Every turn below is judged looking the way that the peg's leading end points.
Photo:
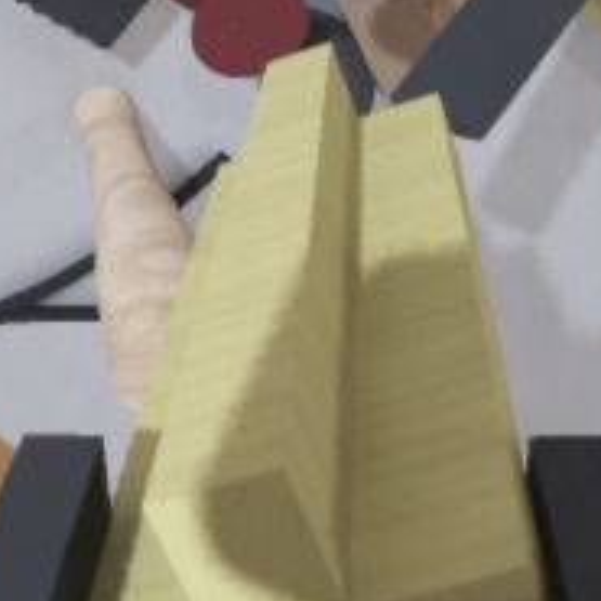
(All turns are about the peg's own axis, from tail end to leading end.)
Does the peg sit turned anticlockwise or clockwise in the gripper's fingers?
Anticlockwise
